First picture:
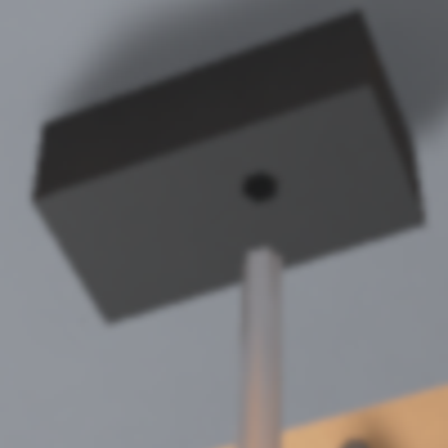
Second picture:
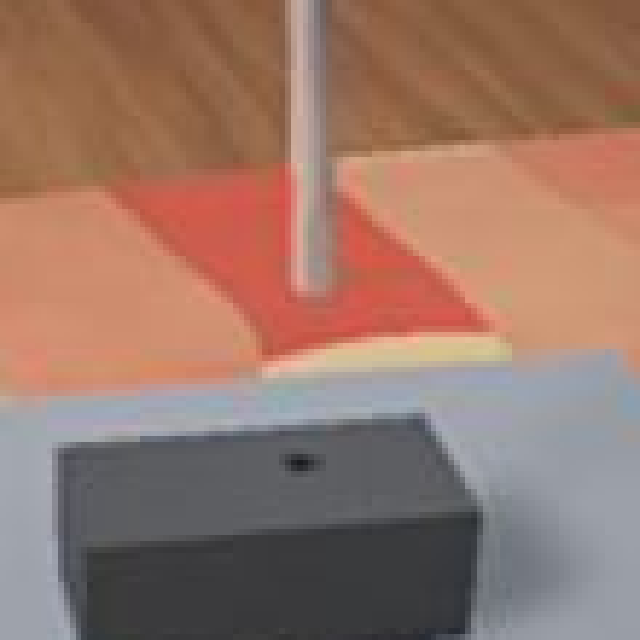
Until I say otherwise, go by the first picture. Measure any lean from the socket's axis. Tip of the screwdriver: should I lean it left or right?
Left.

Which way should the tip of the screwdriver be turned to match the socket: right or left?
Left

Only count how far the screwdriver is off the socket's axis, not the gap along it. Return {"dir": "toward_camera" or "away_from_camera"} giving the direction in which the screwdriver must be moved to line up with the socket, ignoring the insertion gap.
{"dir": "away_from_camera"}

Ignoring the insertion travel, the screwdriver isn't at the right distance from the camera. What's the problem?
It's too close to the camera.

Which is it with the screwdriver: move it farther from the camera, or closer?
Move it farther from the camera, 5 mm.
